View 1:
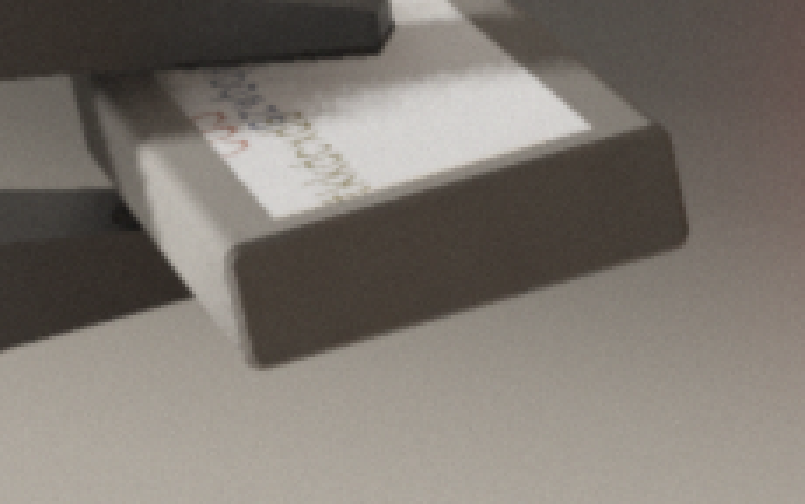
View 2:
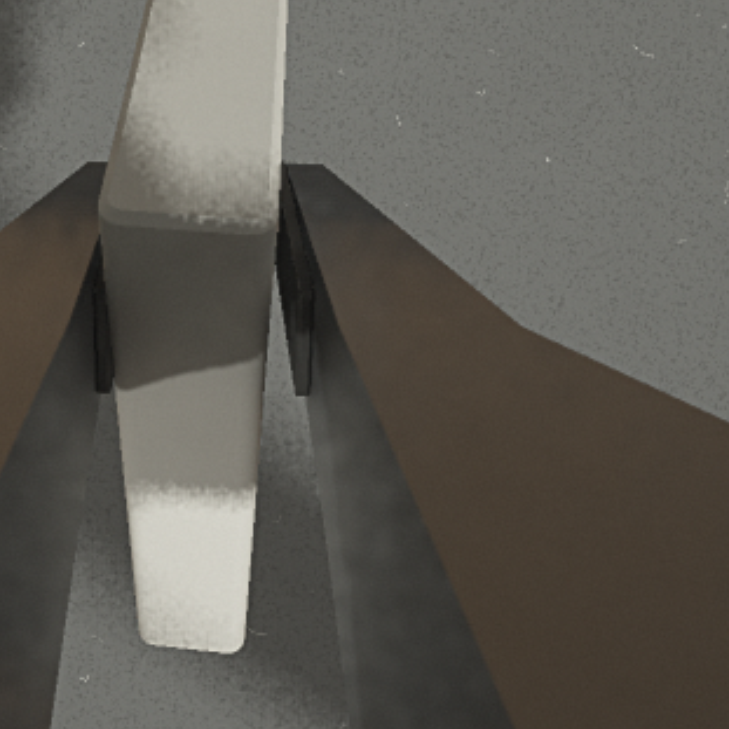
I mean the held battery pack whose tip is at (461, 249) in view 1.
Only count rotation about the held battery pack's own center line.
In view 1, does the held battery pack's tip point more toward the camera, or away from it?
Toward

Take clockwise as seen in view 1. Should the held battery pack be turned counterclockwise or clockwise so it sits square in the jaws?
Clockwise
